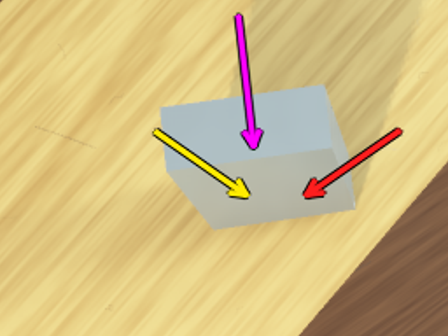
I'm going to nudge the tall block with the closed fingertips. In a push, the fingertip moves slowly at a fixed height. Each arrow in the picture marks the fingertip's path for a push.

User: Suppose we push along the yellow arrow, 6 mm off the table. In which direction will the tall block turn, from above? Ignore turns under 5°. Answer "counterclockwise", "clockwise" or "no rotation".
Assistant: counterclockwise
